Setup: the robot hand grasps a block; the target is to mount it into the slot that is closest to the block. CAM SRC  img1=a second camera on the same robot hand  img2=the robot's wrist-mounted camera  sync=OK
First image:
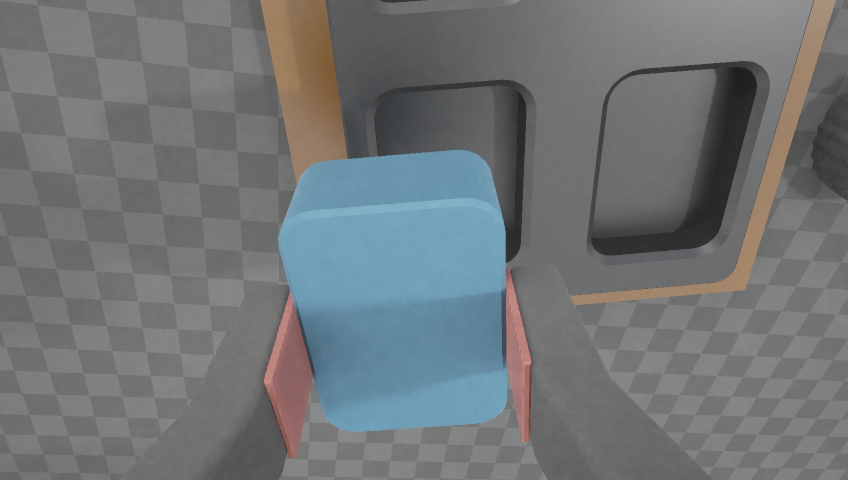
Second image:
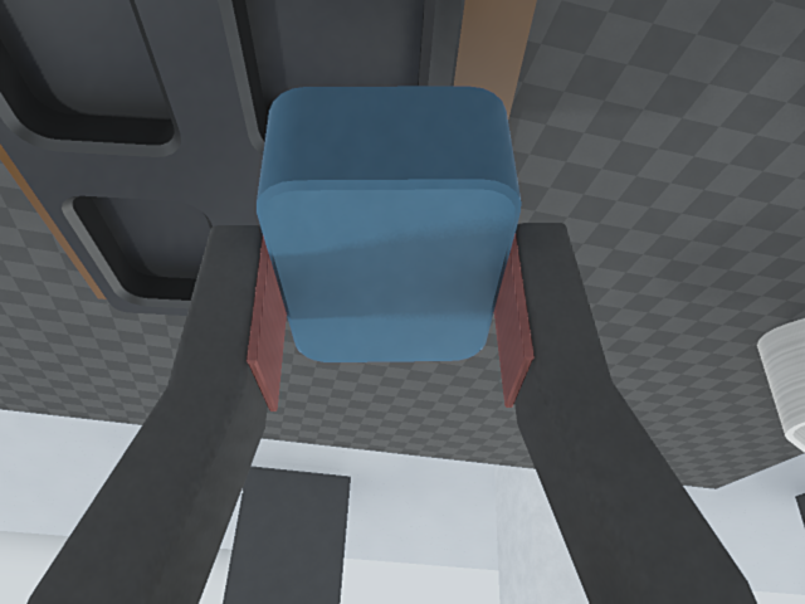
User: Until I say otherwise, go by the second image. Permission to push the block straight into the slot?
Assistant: No. Swing the block's rear end 3° left, pivoting on its leading end. Shift the block 14 mm left. Then guide it straight in.
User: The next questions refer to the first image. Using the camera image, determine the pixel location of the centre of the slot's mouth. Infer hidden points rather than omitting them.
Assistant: (453, 191)
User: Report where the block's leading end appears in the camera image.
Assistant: (405, 268)
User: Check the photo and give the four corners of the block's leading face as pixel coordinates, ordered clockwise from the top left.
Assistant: (297, 165), (485, 149), (491, 351), (341, 362)
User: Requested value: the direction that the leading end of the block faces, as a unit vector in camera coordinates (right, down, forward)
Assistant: [-0.01, -0.54, 0.84]
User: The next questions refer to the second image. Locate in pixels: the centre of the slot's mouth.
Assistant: (330, 71)
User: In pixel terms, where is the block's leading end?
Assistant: (389, 200)
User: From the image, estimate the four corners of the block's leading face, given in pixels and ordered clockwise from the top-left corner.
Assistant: (270, 87), (505, 87), (470, 277), (309, 278)
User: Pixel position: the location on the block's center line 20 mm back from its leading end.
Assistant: (390, 293)
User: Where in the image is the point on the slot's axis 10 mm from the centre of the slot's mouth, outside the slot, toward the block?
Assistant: (325, 103)
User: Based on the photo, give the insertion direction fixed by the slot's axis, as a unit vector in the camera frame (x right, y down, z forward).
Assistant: [0.04, -0.84, 0.54]
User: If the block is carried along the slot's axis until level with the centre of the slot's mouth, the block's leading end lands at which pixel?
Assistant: (397, 80)
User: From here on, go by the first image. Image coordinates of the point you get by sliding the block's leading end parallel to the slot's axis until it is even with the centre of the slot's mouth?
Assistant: (399, 191)
